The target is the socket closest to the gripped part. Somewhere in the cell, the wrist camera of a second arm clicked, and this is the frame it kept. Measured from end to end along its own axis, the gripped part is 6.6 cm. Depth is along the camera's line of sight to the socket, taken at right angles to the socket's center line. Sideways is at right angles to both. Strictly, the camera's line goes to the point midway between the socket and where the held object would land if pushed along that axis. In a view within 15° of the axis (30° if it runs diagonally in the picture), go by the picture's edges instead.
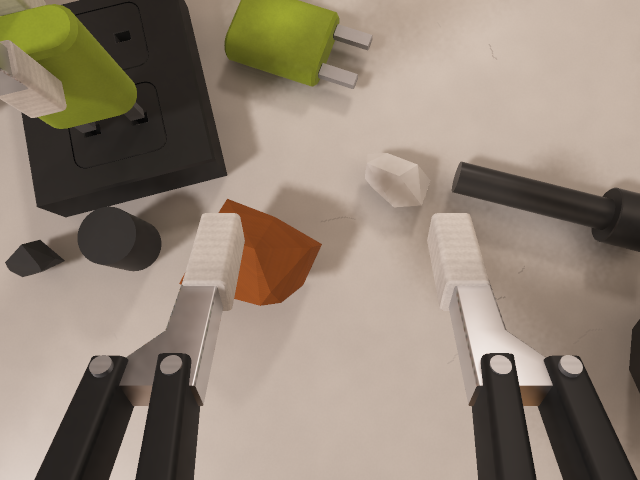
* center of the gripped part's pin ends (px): (113, 121)
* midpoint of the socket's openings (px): (115, 124)
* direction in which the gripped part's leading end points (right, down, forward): [0.01, 0.17, 0.99]
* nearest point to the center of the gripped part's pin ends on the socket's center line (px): (113, 122)
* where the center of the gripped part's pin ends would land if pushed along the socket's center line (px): (116, 123)
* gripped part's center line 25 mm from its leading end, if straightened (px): (83, 96)
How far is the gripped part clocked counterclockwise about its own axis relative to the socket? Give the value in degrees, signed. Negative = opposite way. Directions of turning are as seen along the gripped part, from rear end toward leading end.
0
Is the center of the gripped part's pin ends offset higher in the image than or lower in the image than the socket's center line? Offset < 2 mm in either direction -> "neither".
neither
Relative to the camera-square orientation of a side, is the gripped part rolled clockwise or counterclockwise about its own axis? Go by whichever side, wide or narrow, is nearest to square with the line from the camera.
clockwise
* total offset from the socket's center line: 0.0003 m
